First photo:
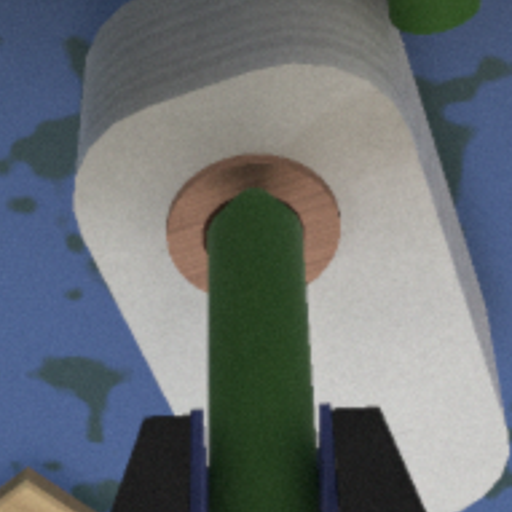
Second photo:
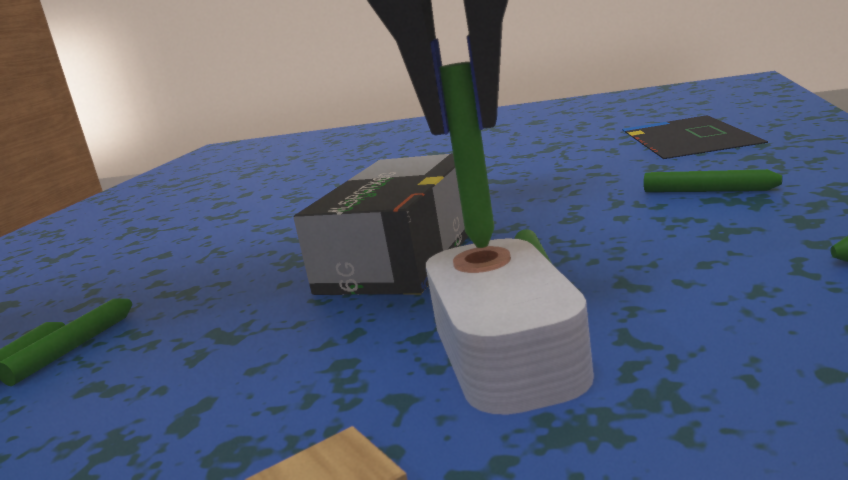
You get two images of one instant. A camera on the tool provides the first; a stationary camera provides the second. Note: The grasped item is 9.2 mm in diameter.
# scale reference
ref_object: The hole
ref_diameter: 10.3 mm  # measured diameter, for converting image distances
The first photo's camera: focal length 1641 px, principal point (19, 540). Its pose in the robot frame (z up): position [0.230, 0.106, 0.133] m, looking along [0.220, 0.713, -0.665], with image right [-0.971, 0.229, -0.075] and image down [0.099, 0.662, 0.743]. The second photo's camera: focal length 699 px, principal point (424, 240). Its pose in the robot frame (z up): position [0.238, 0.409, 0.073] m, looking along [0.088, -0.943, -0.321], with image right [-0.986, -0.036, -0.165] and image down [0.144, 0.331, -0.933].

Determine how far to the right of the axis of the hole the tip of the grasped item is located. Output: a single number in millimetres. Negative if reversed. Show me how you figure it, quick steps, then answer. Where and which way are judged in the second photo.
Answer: Tip at (482, 245), hole at (481, 256)
Gap along the axis ≈ 1.6 mm
Pushed straight in, it lands at (483, 250)
Its miss has a component of 2.5 px right
Scale that way ≈ 3.26 px/mm
Offset = 2.5 / 3.26 = 0.8 mm
Answer: 0.8

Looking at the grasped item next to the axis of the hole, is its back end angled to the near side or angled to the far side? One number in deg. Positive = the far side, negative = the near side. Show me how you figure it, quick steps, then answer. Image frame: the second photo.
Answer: If it were straight, the grasped item would be seen about 70° from end-on
It's seen about 70° from end-on
Its back end leans 70 - 70 = 0°
Answer: 0

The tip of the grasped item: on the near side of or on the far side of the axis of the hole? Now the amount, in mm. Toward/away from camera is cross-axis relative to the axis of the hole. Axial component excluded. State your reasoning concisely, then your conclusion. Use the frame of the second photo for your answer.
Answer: The second photo: tip at (482, 245), hole at (481, 256)
The first photo: tip at (253, 202), hole at (252, 235)
Let g be the gap along the axis, d the offset away from the second photo's camera, and s the offset to the right in the second photo
s ≈ 0.8 mm
In the second photo it looks 3.3 mm out along the axis: 0.93 g + 0.36 d = 3.3
In the first photo it looks -3.2 mm out along the axis: 0.61 g - 0.79 d - 0.09 s = -3.2
Solving: g = 1.6 mm, d = 5.2 mm
Answer: 5.2 mm to the far side
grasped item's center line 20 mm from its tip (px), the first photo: (258, 336)
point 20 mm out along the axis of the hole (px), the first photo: (257, 367)
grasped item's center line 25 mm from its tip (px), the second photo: (470, 168)
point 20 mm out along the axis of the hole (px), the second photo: (471, 194)
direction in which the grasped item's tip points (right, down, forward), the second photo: [0.17, 0.93, 0.32]
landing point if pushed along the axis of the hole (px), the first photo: (253, 193)
